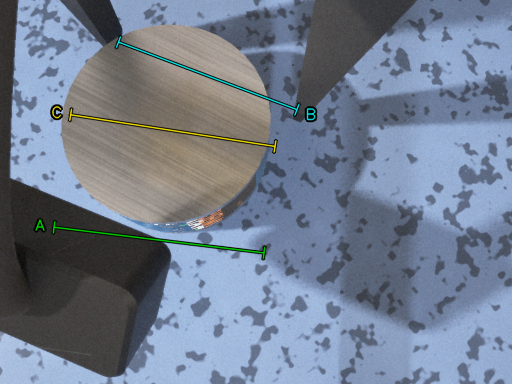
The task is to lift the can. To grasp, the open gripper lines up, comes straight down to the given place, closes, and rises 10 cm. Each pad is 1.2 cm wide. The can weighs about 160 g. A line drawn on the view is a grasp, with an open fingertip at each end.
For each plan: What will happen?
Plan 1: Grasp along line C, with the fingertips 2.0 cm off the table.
It's held firmly, and lifts cleanly.
